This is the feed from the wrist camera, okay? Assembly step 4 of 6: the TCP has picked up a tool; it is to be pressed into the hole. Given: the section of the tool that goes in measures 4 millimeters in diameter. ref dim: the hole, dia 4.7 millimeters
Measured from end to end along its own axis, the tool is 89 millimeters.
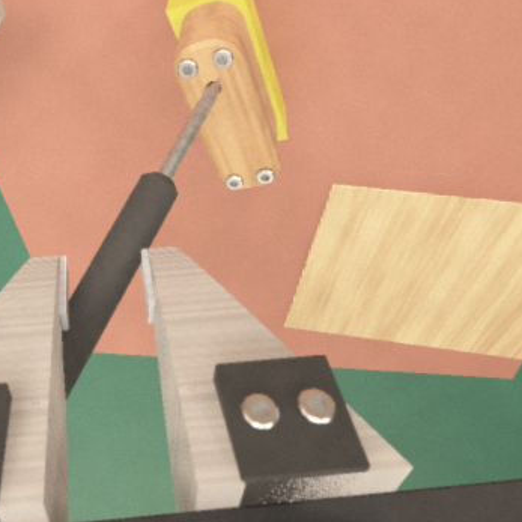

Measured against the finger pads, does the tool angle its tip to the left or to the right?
right
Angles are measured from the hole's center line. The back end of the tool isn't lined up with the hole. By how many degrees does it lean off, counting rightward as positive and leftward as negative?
-21°
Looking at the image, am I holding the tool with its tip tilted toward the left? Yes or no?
No
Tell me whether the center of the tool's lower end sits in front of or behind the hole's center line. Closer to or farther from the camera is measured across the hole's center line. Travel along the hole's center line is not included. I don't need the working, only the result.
in front
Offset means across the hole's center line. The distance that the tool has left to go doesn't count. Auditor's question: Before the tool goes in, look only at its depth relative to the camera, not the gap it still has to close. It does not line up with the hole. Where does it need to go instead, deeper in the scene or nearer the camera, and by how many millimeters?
Deeper in the scene, 5.9 mm
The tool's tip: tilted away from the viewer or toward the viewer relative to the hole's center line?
toward
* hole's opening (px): [213, 88]
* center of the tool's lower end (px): [219, 78]
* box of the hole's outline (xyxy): [204, 81, 221, 95]
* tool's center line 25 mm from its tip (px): [176, 155]
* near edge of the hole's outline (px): [213, 81]
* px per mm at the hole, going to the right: 3.7
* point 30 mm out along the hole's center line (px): [207, 159]
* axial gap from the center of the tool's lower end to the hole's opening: 4.1 mm
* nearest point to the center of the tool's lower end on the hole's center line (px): [212, 97]
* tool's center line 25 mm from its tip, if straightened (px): [215, 138]
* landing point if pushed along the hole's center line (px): [220, 70]
